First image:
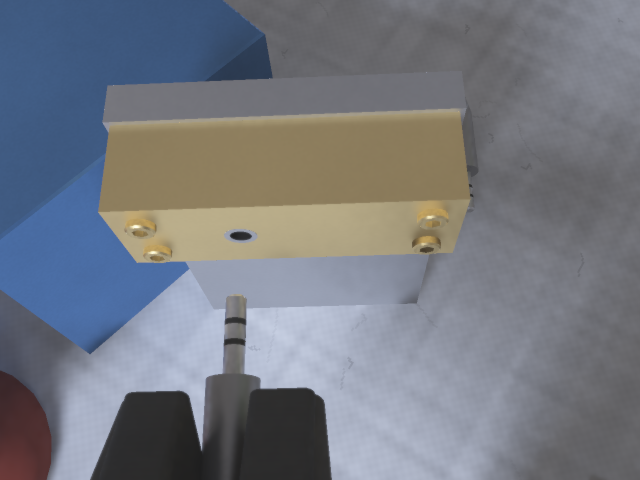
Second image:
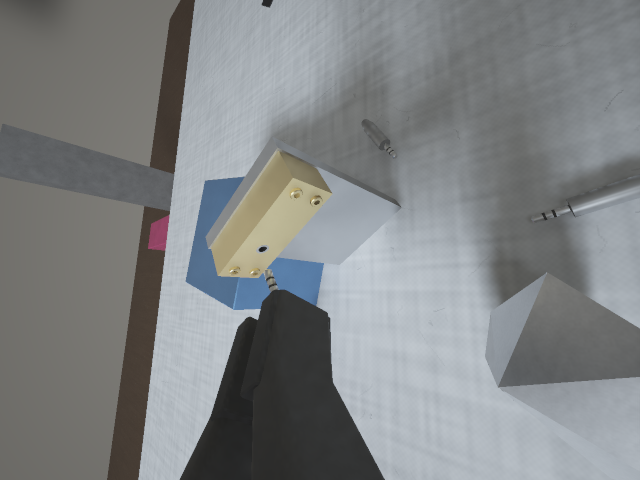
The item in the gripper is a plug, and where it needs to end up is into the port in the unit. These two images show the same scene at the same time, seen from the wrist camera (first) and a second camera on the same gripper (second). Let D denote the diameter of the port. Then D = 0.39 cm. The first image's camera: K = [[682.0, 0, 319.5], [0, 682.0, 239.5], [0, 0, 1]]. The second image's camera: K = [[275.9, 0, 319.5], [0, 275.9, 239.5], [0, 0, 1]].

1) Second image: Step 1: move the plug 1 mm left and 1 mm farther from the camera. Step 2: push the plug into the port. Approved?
Not yet. That move goes the wrong way. Shift the plug 1 mm right and 1 mm farther from the camera. Then slide it straight in.
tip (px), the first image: (236, 296)
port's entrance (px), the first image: (240, 235)
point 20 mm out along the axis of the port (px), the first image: (236, 346)
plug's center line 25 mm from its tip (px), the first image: (230, 451)
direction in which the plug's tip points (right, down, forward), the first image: [-0.01, -0.91, 0.41]
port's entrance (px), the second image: (262, 249)
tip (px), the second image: (267, 270)
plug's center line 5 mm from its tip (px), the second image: (270, 280)
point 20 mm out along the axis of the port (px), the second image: (276, 286)
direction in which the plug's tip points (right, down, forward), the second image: [-0.39, -0.75, 0.53]
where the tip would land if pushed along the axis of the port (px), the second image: (259, 248)
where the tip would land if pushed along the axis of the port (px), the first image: (238, 231)
